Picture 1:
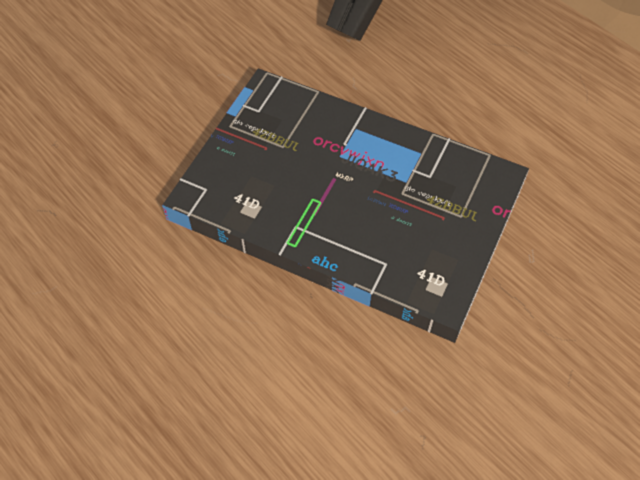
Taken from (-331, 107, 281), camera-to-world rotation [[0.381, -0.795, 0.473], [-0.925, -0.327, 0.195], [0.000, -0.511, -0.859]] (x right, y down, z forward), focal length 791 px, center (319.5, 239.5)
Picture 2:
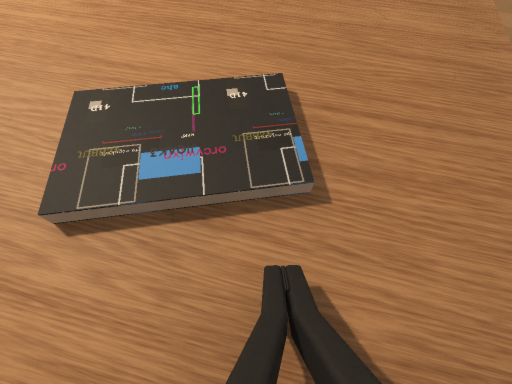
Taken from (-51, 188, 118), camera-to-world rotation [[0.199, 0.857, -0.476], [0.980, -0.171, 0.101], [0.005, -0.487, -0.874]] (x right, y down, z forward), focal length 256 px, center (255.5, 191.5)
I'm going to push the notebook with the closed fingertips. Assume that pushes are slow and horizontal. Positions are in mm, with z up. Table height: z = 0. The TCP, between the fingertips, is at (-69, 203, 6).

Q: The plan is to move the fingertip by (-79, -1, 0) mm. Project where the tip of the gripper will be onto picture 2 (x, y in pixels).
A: (246, 137)

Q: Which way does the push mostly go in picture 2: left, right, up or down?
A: up

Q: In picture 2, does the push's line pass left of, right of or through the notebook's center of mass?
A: Right of it

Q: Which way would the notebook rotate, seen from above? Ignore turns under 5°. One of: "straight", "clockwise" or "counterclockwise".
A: counterclockwise

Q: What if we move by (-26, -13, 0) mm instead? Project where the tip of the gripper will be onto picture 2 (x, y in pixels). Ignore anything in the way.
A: (241, 227)

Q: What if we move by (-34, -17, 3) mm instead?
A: (229, 212)

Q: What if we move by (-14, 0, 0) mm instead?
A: (274, 247)

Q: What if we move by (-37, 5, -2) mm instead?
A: (273, 201)
